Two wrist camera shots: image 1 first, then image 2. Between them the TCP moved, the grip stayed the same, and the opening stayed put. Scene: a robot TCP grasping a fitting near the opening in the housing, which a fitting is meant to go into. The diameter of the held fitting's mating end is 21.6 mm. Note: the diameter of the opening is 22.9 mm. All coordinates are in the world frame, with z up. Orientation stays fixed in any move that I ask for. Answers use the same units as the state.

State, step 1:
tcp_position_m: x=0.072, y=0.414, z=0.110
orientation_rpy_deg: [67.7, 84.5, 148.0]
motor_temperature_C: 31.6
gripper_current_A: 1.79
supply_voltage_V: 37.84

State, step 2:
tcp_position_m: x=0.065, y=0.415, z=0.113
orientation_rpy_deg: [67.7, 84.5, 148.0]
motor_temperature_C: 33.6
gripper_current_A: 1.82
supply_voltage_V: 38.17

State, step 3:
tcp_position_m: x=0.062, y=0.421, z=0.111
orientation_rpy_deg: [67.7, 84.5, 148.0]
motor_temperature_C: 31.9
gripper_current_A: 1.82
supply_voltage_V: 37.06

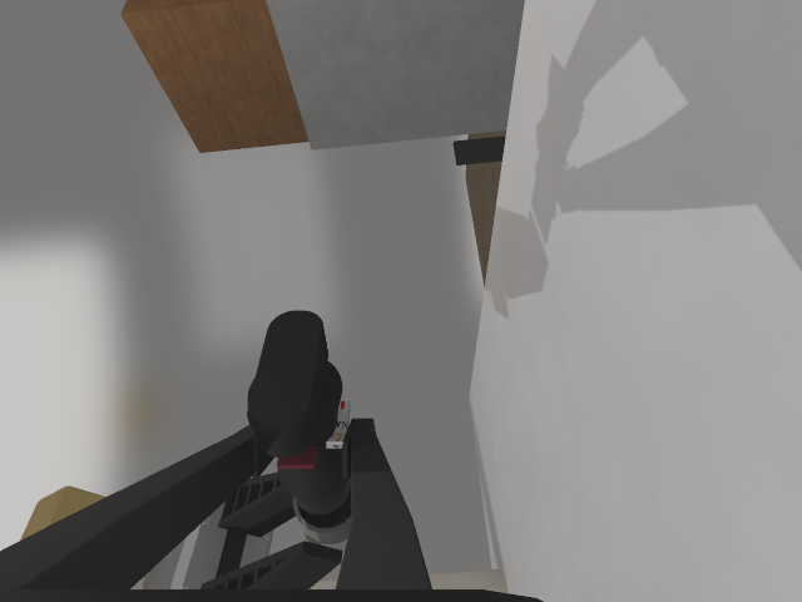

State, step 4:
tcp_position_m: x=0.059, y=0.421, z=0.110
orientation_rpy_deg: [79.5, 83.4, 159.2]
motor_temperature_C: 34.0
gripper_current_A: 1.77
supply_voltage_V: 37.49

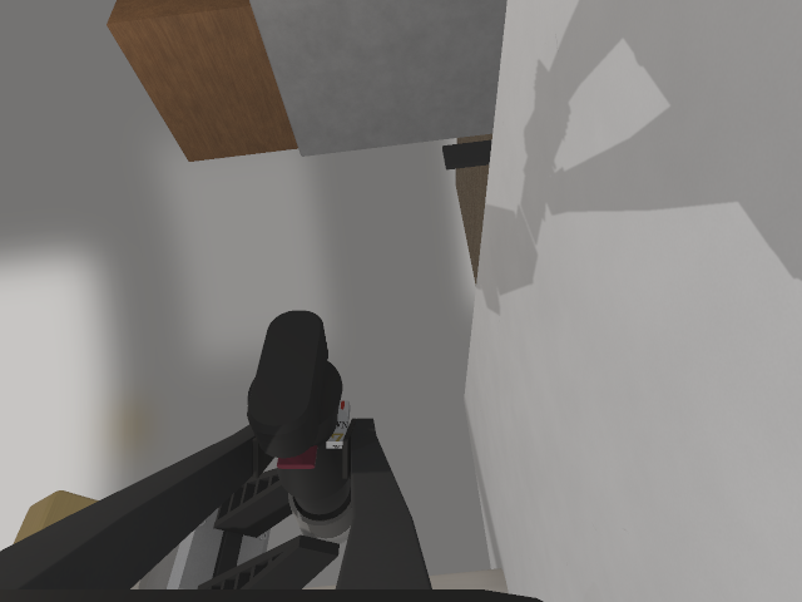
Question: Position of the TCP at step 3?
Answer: x=0.062, y=0.421, z=0.111
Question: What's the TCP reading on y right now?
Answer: 0.421
